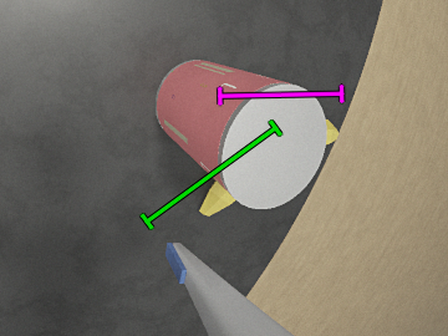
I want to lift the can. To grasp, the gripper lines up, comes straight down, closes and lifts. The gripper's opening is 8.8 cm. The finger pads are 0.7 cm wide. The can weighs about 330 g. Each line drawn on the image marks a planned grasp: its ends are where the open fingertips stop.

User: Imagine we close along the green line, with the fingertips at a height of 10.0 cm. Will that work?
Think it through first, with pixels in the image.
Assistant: Open fingertips: [147, 221] and [275, 128]
Way in: a finger hits the can at [294, 133].
Answer: No
